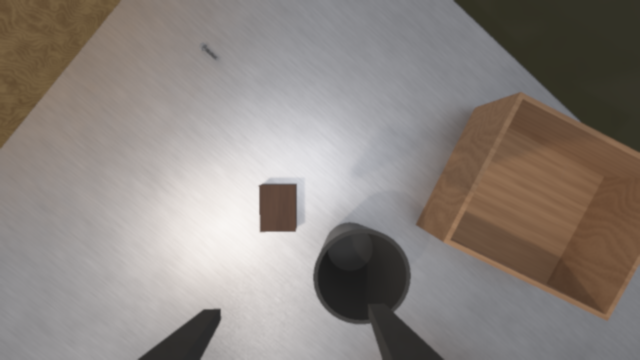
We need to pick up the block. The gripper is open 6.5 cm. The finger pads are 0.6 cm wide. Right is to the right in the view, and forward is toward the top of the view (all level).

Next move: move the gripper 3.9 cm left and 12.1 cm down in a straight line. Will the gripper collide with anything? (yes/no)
no
